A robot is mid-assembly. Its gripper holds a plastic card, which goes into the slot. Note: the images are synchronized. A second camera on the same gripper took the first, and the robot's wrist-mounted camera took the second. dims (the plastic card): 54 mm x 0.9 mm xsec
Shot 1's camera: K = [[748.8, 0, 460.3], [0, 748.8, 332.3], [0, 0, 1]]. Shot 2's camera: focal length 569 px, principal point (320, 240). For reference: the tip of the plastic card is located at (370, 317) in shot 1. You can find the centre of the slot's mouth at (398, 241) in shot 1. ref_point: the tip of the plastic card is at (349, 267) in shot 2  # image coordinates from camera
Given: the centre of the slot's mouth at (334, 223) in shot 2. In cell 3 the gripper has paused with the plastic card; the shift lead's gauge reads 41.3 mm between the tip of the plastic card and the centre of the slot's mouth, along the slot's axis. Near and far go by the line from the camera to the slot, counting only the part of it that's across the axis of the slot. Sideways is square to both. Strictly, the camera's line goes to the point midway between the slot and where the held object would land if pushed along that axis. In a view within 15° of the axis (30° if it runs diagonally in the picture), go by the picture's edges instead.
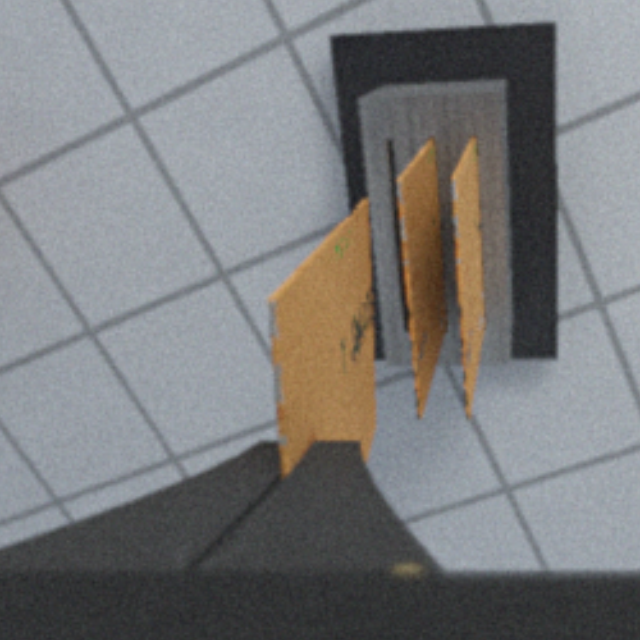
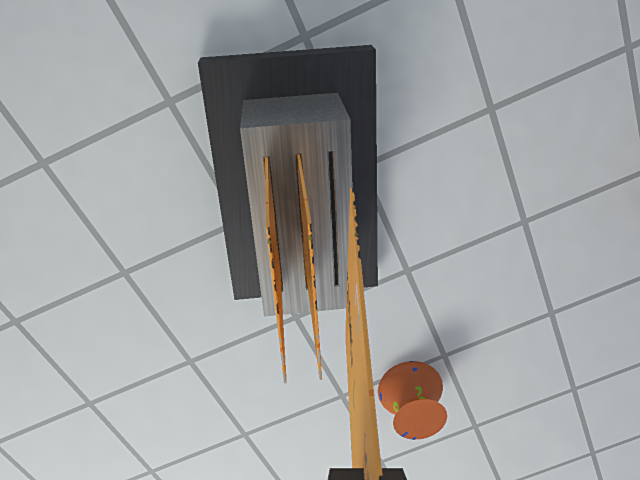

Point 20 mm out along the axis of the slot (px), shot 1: (385, 263)
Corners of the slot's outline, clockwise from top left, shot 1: (387, 144), (392, 144), (409, 329), (404, 329)
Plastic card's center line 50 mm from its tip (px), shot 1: (336, 401)
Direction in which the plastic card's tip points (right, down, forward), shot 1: [0.00, -0.30, 0.95]
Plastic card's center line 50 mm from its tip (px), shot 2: (358, 402)
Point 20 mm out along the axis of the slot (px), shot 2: (340, 250)
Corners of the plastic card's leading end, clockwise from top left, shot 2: (350, 192), (353, 192), (348, 331), (345, 331)
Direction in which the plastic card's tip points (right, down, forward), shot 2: [0.00, -0.56, 0.83]
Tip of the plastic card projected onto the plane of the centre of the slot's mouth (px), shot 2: (333, 208)
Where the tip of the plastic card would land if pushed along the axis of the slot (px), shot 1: (400, 262)

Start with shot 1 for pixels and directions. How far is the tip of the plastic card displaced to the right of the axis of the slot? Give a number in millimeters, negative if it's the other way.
3.1

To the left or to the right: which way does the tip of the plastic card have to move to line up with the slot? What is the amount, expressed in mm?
Left, 3.1 mm

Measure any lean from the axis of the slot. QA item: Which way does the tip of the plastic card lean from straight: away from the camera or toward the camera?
The tip leans 7° away from the camera.

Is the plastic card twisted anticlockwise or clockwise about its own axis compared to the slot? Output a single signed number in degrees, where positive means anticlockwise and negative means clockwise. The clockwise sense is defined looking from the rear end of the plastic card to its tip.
-3

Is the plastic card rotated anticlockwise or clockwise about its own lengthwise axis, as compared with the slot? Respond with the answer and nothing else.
Clockwise

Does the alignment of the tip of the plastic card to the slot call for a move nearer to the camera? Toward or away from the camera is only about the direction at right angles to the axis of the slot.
Yes

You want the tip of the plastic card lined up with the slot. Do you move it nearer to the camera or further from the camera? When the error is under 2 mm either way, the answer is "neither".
Nearer
